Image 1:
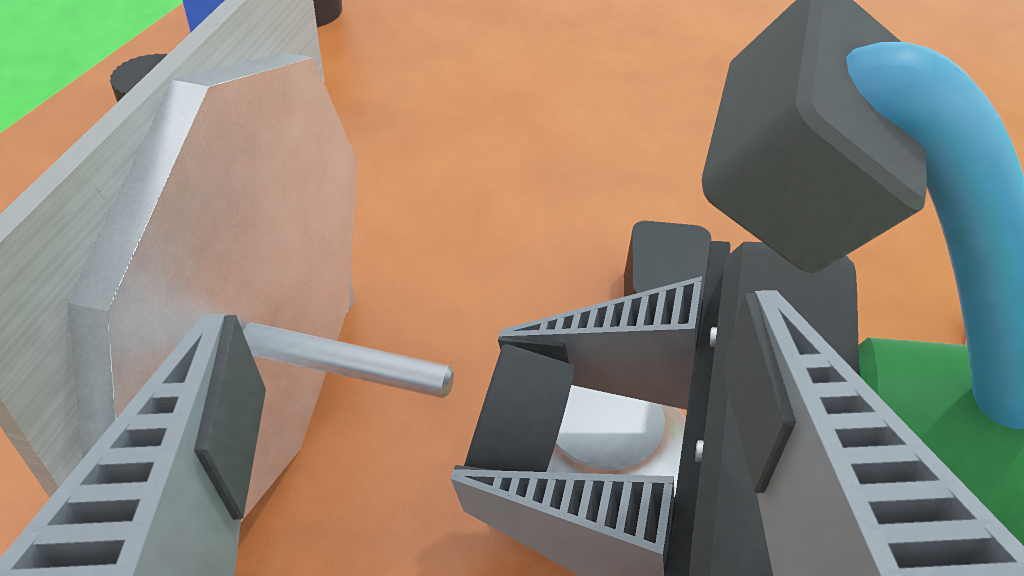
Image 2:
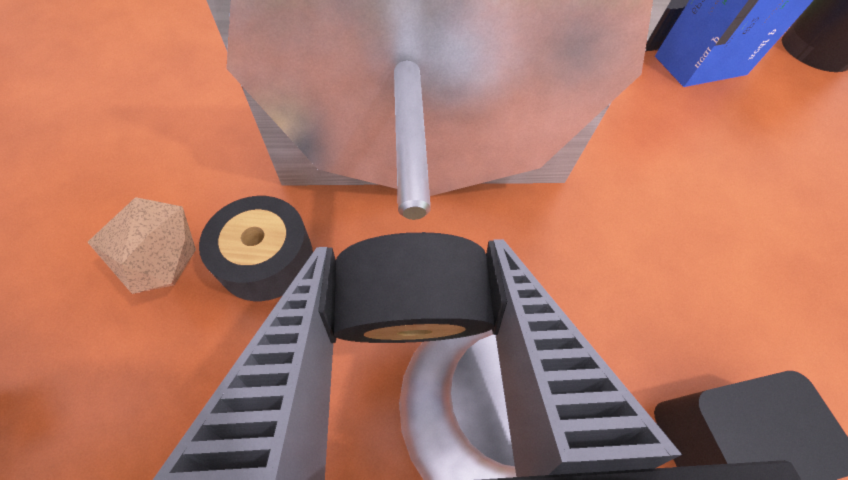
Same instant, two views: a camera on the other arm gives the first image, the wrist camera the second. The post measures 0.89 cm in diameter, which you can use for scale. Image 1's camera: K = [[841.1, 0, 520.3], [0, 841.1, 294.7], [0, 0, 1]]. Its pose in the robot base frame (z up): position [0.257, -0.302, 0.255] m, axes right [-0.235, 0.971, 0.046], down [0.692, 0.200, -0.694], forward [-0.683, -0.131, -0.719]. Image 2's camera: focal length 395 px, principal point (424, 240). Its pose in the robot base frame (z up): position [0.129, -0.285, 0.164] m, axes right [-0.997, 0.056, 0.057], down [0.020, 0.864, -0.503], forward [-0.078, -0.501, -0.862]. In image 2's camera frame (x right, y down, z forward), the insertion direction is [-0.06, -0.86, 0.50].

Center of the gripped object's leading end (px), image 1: (480, 414)
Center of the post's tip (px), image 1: (450, 382)
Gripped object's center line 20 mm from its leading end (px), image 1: (550, 436)
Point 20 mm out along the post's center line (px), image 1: (522, 399)
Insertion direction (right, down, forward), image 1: [-0.97, -0.20, 0.13]
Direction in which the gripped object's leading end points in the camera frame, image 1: [-0.95, -0.30, 0.01]
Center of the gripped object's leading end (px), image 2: (411, 259)
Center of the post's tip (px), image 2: (414, 213)
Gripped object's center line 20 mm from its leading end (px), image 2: (414, 331)
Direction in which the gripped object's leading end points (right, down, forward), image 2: [-0.06, -0.93, 0.36]
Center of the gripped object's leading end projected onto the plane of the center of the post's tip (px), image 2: (410, 232)
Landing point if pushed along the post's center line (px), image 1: (450, 407)

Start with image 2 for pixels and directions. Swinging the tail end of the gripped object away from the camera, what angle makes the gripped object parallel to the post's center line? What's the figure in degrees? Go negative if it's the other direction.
-9

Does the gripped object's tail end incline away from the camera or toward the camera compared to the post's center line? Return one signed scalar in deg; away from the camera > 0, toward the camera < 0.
+9

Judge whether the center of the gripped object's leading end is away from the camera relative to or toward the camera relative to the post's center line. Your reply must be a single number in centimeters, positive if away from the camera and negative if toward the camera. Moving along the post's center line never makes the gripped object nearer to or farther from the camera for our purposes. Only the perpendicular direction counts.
+1.0

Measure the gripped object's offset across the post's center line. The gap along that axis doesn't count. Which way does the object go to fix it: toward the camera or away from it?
Toward the camera, 10 mm.

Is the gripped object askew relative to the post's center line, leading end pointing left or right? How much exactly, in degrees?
0°

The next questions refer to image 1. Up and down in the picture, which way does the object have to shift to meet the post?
Up
